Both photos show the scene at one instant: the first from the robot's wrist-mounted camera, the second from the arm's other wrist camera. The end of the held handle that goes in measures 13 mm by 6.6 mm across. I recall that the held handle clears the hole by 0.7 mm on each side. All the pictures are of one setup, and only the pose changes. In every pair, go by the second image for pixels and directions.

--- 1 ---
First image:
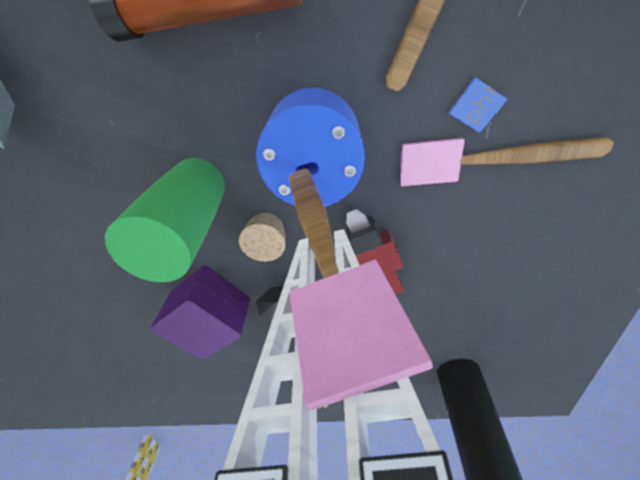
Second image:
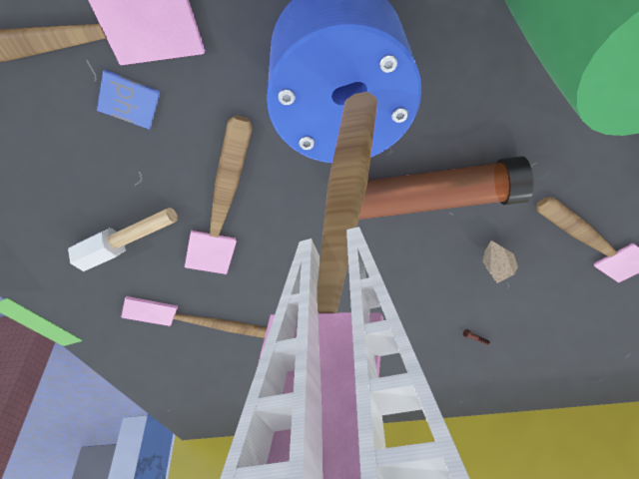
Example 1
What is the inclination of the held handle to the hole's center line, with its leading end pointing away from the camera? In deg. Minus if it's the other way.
-1.3

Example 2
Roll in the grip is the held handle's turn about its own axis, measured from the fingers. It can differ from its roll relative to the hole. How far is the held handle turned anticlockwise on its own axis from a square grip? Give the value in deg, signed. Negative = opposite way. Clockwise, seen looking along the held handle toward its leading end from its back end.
0.0

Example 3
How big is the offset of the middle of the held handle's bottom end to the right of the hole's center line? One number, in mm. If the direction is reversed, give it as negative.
5

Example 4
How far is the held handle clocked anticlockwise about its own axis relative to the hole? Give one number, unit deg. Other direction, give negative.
0.0

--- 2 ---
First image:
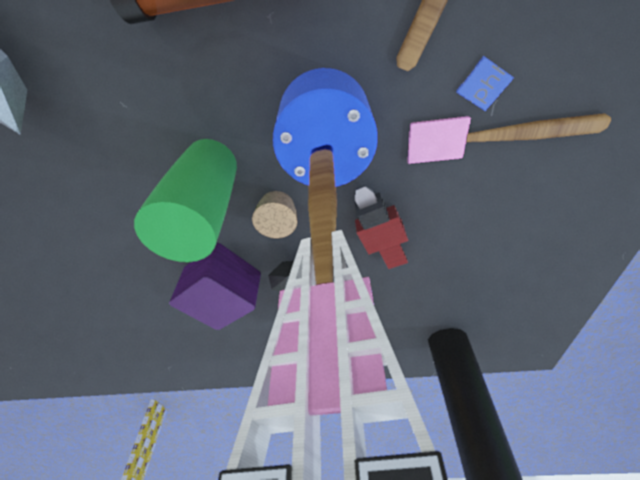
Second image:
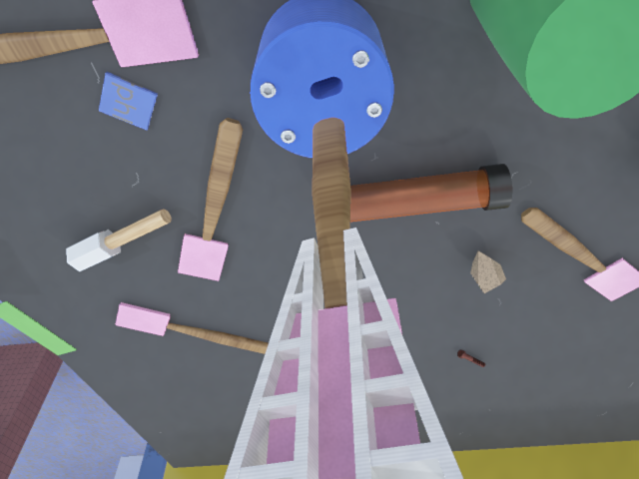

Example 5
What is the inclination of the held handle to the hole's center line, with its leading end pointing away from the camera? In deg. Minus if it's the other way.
0.0

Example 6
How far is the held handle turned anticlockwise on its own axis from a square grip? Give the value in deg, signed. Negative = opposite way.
-4.7

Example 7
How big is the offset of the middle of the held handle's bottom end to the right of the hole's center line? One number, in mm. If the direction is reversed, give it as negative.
0

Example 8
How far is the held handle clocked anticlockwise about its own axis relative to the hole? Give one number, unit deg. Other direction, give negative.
-4.7

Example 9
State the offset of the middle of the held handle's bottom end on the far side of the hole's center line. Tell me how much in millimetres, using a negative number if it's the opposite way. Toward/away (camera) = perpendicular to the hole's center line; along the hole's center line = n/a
7

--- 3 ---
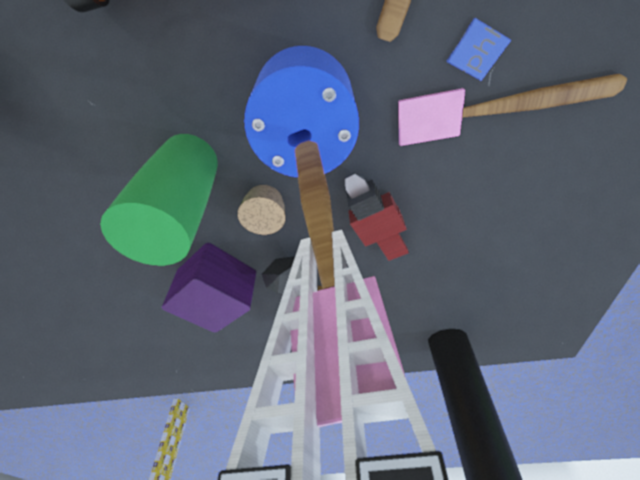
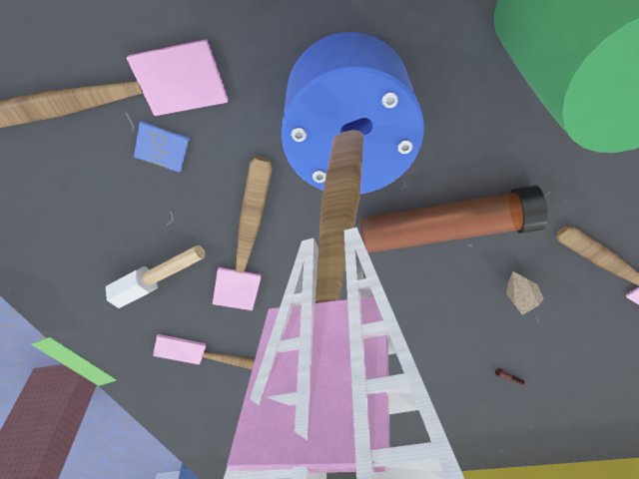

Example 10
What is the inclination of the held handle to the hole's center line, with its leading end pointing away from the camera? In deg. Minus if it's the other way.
4.3

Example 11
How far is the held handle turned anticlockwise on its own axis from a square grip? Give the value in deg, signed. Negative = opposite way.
-2.4

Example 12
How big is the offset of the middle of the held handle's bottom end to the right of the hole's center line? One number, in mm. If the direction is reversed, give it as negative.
-3

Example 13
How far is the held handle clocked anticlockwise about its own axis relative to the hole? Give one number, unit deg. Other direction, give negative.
-6.1

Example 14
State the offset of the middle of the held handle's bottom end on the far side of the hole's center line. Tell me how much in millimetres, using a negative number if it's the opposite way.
-1

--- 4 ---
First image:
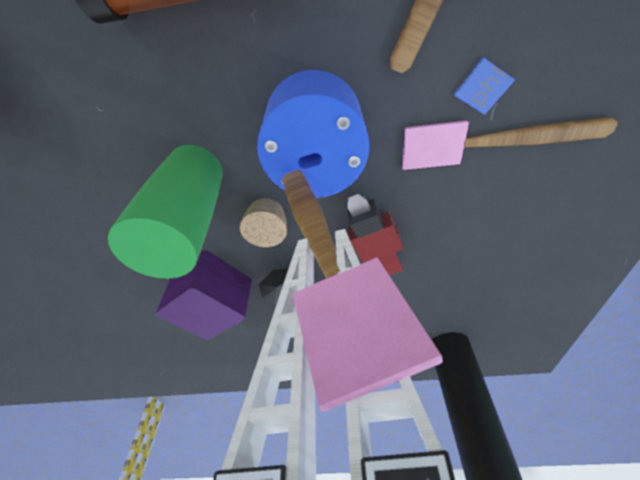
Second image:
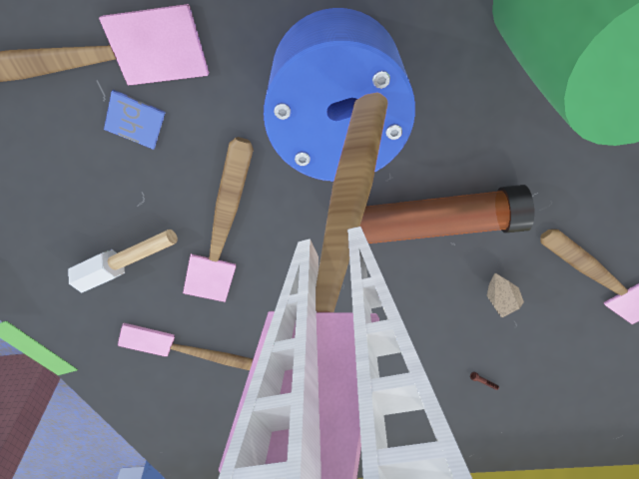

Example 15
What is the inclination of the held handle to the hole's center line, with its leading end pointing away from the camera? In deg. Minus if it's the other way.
-7.9

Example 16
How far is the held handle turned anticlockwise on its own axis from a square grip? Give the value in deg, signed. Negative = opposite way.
0.8

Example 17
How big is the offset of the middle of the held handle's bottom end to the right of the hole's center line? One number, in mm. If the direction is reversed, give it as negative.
12

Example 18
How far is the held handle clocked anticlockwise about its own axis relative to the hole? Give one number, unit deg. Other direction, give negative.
0.0

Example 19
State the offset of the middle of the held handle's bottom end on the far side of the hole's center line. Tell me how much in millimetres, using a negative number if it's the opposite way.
-4

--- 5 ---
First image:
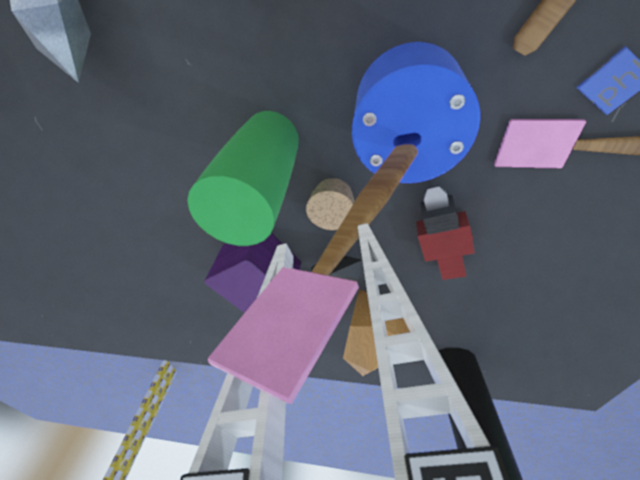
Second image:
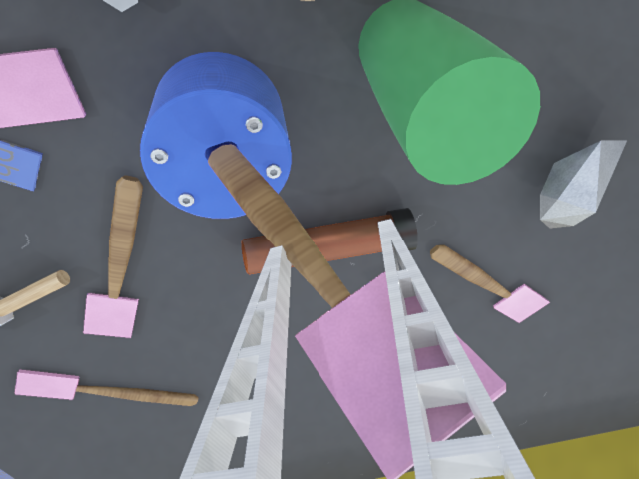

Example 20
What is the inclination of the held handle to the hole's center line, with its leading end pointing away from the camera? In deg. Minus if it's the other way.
6.0

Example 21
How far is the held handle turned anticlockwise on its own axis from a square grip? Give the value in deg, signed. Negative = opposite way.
-1.8

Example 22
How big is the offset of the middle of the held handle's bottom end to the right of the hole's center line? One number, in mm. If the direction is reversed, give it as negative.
-1

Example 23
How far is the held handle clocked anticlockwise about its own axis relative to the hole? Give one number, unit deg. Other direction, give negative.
3.3

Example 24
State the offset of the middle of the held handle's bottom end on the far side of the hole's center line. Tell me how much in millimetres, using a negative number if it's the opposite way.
-2
